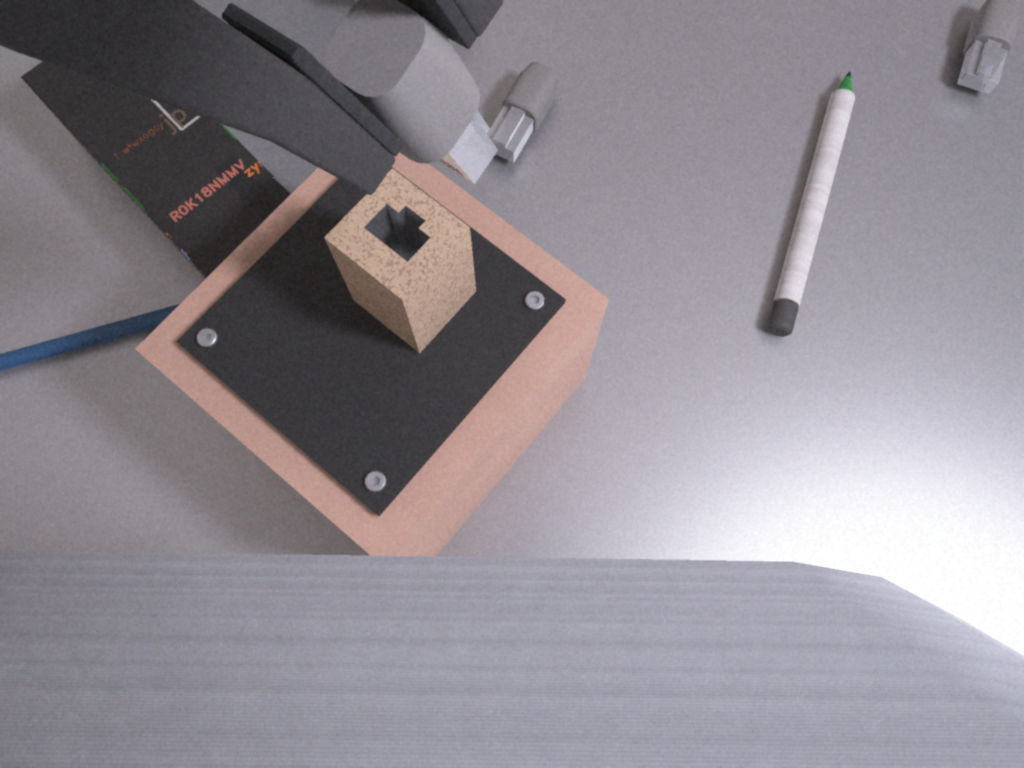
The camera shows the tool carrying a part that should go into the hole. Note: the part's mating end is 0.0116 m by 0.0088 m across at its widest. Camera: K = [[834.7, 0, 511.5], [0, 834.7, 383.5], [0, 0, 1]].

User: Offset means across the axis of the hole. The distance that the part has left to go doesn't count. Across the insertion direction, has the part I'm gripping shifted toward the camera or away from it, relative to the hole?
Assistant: It has shifted toward the camera.
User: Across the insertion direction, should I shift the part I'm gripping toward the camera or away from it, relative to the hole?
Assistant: I should shift it away from the camera.
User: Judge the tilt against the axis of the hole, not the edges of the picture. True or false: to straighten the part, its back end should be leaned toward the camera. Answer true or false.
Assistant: false
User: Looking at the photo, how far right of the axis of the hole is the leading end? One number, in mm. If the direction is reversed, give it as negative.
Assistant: 14.1
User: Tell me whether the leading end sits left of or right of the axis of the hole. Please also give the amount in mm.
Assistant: Right, 14.1 mm
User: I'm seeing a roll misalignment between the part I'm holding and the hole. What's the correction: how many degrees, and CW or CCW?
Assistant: 2° CW
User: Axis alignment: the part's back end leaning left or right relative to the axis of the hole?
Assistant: Left
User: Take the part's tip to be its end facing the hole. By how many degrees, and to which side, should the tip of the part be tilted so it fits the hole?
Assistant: 16° to the left
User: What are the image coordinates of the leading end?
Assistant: [459, 150]
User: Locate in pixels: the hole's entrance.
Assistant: [397, 232]
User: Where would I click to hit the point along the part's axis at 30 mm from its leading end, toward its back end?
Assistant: [388, 62]
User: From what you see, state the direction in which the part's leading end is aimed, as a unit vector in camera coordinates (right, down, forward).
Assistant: [0.25, 0.11, 0.96]
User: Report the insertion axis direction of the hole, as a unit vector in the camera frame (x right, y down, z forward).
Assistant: [0.00, 0.28, 0.96]
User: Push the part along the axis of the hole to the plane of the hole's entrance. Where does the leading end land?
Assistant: [469, 248]
